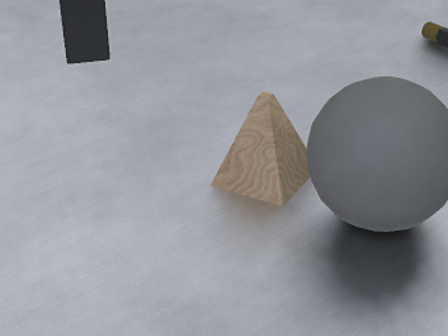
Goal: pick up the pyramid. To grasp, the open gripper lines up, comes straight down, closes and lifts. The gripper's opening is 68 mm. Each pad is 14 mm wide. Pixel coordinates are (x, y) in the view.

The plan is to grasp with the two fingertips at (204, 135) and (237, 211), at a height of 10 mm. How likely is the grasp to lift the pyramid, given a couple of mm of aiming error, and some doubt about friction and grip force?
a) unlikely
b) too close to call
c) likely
a
